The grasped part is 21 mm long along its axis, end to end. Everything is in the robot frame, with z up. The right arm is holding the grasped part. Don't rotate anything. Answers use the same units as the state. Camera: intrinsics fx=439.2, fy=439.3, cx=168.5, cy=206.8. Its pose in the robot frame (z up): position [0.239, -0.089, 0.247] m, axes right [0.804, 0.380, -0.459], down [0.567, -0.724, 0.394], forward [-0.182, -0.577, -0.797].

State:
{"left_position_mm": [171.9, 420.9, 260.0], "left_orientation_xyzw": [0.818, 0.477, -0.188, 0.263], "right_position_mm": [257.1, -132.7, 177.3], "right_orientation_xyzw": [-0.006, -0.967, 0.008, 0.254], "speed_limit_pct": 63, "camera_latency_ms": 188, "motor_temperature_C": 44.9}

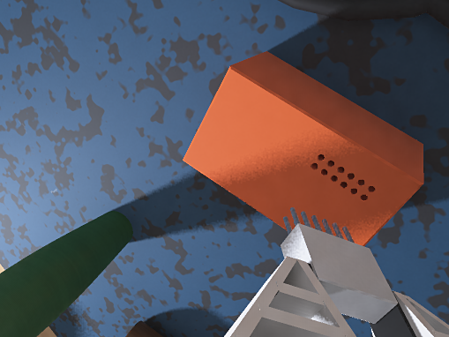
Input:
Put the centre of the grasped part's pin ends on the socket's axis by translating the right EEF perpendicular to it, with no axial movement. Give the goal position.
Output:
[257.0, -126.8, 177.3]
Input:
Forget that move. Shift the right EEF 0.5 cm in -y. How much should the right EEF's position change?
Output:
[0.0, -5.0, 0.0]
